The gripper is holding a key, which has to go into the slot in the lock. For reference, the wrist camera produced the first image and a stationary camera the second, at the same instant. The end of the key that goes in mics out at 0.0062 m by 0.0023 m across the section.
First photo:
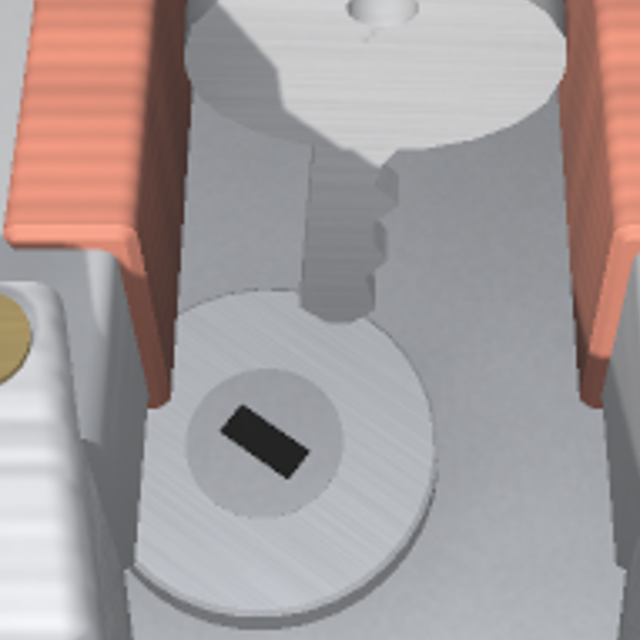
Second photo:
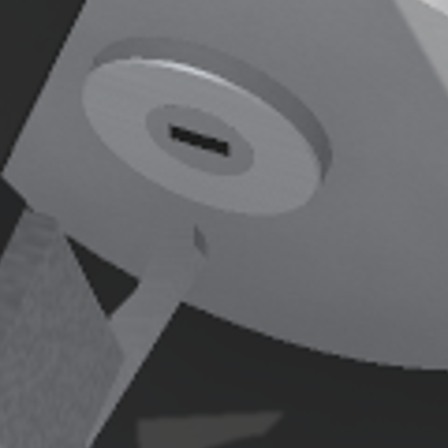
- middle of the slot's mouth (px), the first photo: (264, 441)
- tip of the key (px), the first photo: (339, 308)
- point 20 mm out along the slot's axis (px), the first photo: (250, 324)
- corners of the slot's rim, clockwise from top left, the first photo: (241, 403), (311, 451), (288, 480), (218, 431)
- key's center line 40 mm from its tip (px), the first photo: (372, 62)
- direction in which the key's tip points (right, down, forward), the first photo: [-0.07, 0.51, 0.86]
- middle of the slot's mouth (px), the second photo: (199, 140)
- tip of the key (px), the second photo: (193, 231)
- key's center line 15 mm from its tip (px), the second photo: (125, 340)
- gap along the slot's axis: 4.7 mm
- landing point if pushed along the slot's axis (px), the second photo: (210, 194)
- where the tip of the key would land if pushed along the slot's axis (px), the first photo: (339, 335)

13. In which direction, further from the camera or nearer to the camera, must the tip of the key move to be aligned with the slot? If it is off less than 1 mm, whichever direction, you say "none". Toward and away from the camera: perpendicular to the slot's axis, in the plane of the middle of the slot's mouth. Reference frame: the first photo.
nearer

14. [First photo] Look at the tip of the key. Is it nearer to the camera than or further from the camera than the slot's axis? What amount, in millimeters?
further, 8.4 mm

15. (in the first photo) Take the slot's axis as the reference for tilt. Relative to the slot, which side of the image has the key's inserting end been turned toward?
Left

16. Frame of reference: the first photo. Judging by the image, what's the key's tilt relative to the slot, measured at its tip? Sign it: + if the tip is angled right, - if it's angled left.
-3.3°

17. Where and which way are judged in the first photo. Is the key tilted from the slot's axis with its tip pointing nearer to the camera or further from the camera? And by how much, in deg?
further, 6.0 degrees

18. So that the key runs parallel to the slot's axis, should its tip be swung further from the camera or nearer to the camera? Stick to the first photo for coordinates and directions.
nearer

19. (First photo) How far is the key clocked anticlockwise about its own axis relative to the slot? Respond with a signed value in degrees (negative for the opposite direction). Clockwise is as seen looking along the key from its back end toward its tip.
+35.7

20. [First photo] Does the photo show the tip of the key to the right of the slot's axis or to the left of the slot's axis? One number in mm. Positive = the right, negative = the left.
+6.5

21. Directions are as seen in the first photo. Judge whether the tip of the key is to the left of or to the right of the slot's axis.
right
